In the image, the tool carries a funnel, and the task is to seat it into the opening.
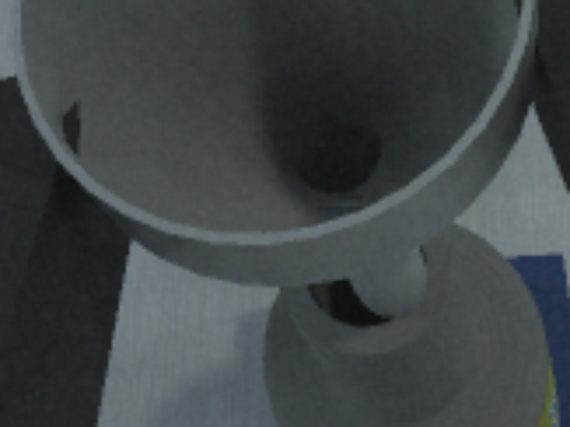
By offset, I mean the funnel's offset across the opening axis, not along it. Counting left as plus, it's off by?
-2.4 mm
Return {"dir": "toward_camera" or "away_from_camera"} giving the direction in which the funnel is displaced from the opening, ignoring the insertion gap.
{"dir": "toward_camera"}
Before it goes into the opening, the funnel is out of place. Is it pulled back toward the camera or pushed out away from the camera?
Pulled back
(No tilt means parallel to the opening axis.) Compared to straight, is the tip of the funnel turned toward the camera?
No
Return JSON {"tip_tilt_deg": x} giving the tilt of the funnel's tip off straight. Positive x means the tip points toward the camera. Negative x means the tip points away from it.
{"tip_tilt_deg": -2}
